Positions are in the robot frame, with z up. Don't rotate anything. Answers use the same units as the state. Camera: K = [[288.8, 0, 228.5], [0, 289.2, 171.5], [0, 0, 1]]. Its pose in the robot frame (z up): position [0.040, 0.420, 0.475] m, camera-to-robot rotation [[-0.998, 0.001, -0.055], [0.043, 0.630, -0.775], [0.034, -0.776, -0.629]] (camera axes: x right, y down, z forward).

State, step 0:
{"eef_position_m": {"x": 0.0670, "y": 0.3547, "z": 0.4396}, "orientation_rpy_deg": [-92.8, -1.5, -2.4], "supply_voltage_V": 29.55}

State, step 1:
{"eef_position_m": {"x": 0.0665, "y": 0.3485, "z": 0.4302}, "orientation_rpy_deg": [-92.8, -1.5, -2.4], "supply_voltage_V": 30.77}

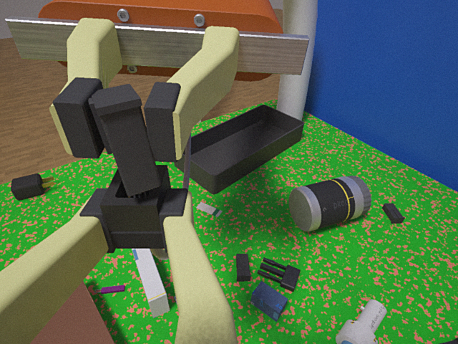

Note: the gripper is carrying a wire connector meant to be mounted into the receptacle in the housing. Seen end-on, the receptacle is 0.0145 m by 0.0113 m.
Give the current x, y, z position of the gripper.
{"x": 0.0665, "y": 0.3485, "z": 0.4302}
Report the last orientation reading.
[-92.8, -1.5, -2.4]
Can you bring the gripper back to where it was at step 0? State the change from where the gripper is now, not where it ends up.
{"x": 0.0005, "y": 0.0062, "z": 0.0094}
